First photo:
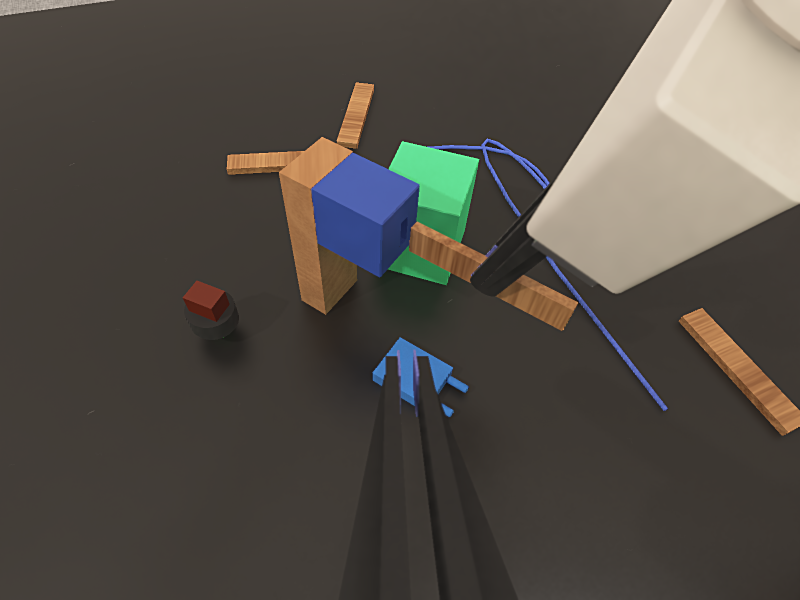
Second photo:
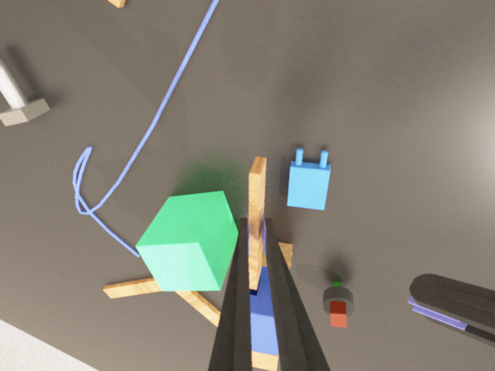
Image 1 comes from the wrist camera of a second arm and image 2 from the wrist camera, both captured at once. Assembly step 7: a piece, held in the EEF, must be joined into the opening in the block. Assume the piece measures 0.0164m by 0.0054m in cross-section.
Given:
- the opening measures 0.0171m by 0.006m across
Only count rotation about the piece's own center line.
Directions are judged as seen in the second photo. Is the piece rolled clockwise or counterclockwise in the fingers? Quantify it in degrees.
13° clockwise
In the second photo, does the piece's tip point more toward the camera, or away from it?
away
